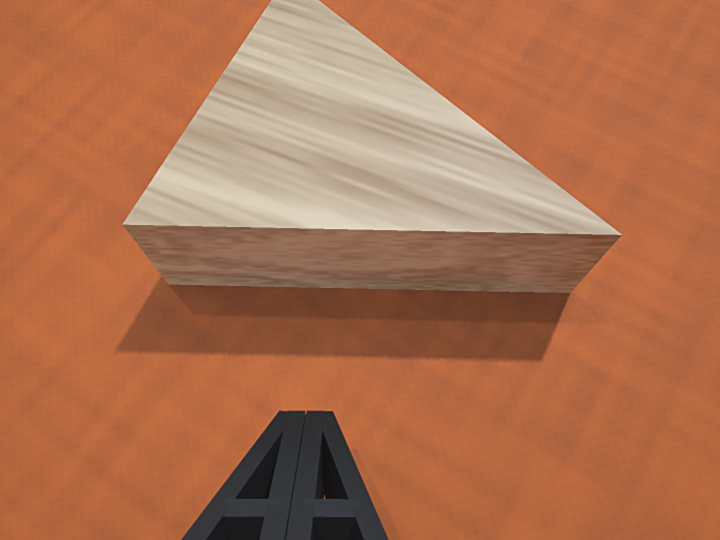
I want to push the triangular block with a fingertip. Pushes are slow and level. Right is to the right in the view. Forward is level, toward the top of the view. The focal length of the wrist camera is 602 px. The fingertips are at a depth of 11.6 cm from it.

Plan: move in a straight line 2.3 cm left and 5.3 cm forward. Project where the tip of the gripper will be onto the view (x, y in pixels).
[213, 200]

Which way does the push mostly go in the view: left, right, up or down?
up

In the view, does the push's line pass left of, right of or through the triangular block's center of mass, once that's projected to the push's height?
Left of it

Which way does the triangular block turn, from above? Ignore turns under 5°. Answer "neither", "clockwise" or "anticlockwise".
clockwise
